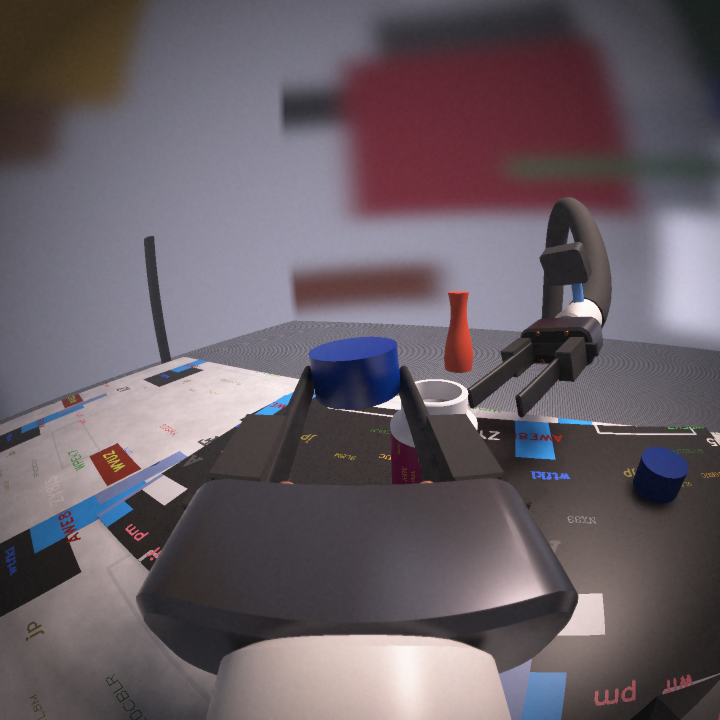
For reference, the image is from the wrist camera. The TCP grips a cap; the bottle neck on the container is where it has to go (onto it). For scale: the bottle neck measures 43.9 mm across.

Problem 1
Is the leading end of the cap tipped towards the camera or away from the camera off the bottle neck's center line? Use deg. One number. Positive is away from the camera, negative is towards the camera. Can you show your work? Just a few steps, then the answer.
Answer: If it were straight, the cap would be seen about 68° from end-on
It's seen about 68° from end-on
Its rear end leans 68 - 68 = 0°
Answer: 0

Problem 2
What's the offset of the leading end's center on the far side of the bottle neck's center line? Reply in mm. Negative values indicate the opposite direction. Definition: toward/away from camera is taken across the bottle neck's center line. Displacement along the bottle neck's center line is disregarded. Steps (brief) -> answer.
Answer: Leading end at [358, 391], bottle neck at [434, 390]
Gap along the axis ≈ 10.1 mm
Pushed straight on, it lands at [359, 407]
Its miss has a component of 13.6 px towards the camera
Scale that way ≈ 0.66 px/mm
Offset = 13.6 / 0.66 = 20.6 mm
Answer: -20.6

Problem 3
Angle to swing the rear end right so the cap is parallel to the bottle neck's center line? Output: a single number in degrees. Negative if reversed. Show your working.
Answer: Leading end at [358, 391]
20 mm back along its center line: [353, 358]
If it were straight, that would be at [355, 358]
The difference has a component of 1.6 px left
At about 1.77 px/mm, that's 1.6 / 1.77 = 0.9 mm
Its rear end leans asin(0.9 / 20) = 3° that way, so its leading end points right
Answer: 3
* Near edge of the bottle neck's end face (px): [438, 404]
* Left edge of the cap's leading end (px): [317, 393]
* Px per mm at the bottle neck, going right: 1.5
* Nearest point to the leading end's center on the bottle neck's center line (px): [434, 376]
